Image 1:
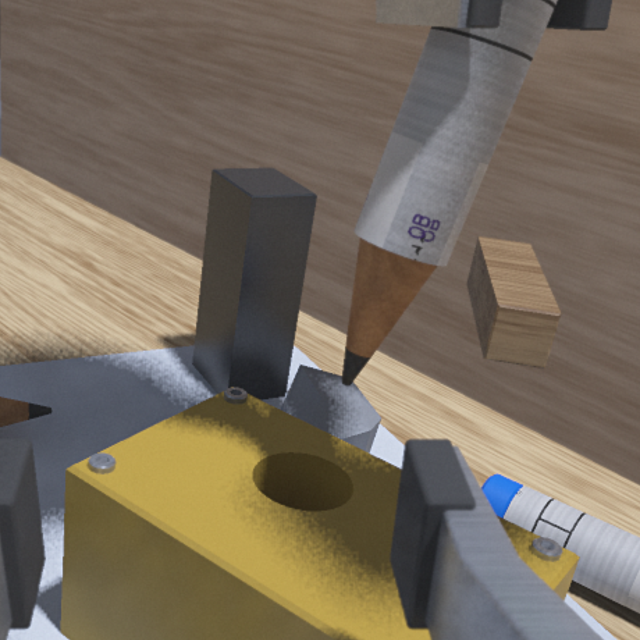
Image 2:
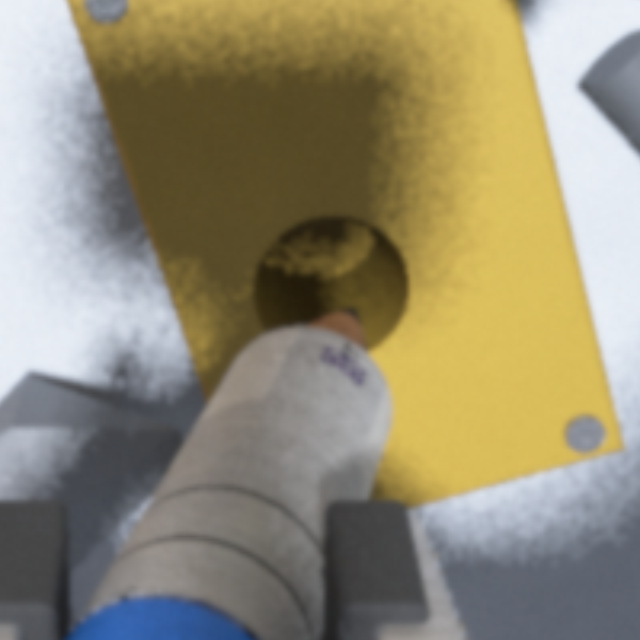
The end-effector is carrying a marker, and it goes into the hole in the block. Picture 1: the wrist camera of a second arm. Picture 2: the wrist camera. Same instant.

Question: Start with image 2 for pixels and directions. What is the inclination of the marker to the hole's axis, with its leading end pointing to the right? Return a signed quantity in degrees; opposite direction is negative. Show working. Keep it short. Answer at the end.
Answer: Leading end at [350, 313]
50 mm back along its center line: [268, 490]
If it were straight, that would be at [397, 500]
The difference has a component of 123.2 px to the left
At about 10.34 px/mm, that's 123.2 / 10.34 = 11.9 mm
Its tail end leans asin(11.9 / 50) = 14° that way, so its leading end points to the right
=> 14
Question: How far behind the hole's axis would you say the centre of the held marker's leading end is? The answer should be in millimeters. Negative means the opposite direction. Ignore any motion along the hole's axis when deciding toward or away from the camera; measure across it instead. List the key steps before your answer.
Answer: Image 2: leading end at [350, 313], hole at [331, 290]
Image 1: leading end at [345, 384], hole at [302, 480]
Let g be the gap along the axis, d the offset away from image 2's camera, and s the offset to the right in image 2
s ≈ 1.7 mm
In image 2 it looks 3.3 mm out along the axis: 0.36 g + 0.93 d - 0.01 s = 3.3
In image 1 it looks 20.6 mm out along the axis: 0.84 g + 0.3 d - 0.46 s = 20.6
Solving: g = 28.1 mm, d = -7.3 mm
=> -7.3
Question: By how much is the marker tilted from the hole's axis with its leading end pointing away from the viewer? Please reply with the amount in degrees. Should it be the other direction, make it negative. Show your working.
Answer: Leading end at [350, 313]
50 mm back along its center line: [268, 490]
If it were straight, that would be at [397, 500]
The difference has a component of 30.6 px toward the viewer
At about 9.1 px/mm, that's 30.6 / 9.1 = 3.4 mm
Its tail end leans asin(3.4 / 50) = 4° that way, so its leading end points away from the viewer
=> 4
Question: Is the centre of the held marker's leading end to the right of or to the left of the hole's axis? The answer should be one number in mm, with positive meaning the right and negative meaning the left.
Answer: 1.7
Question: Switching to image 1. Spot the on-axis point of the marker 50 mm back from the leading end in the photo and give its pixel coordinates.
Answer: [441, 143]
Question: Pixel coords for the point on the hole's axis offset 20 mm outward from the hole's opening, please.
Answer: [316, 402]
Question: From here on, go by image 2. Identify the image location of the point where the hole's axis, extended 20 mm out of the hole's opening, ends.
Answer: [343, 343]
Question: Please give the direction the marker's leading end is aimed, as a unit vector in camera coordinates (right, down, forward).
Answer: [0.26, -0.38, 0.89]
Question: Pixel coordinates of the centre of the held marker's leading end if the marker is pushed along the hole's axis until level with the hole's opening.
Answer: [332, 241]
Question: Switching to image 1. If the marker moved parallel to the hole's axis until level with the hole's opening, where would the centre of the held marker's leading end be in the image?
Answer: [323, 498]
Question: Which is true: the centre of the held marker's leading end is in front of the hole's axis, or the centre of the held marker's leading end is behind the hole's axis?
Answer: in front
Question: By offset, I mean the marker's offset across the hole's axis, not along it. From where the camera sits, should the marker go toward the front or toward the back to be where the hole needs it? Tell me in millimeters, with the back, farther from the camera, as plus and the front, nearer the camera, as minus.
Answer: +5.2 mm
